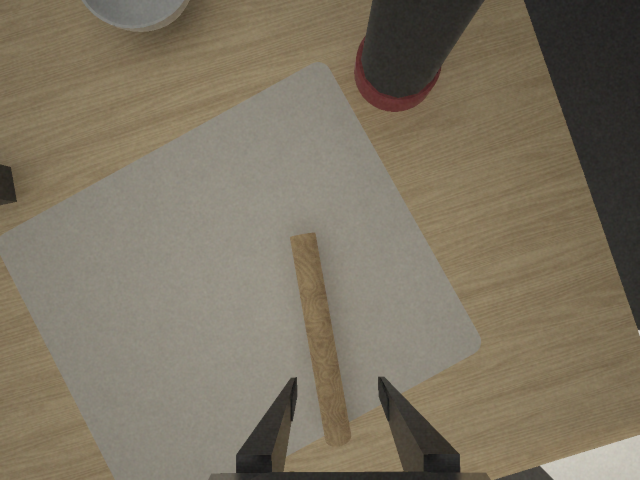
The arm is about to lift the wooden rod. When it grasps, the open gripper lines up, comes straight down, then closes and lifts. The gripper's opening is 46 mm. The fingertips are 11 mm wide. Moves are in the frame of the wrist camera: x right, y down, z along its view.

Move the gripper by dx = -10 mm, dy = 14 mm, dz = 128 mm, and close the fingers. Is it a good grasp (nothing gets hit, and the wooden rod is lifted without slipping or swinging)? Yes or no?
No

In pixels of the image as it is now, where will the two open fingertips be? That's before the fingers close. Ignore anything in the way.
[296, 336] and [342, 336]

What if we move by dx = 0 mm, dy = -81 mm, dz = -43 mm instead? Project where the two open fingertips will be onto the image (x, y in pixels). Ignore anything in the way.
[289, 247] and [398, 245]

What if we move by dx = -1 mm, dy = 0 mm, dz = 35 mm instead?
[300, 361] and [366, 361]
